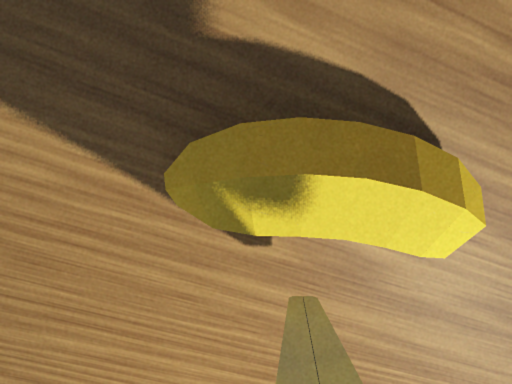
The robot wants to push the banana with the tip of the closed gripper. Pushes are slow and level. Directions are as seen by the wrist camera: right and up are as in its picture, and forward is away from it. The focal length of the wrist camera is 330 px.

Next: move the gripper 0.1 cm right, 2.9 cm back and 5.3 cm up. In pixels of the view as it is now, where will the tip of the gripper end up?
(322, 109)

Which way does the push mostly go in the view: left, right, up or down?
up

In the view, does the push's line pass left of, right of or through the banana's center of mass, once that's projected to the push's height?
Left of it

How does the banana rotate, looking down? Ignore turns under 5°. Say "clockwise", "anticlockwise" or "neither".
clockwise

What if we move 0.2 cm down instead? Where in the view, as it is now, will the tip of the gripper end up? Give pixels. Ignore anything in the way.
(301, 308)

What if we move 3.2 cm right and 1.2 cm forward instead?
(387, 290)

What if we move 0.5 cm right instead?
(318, 301)

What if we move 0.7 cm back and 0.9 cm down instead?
(304, 338)

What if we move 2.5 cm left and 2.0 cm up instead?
(221, 237)
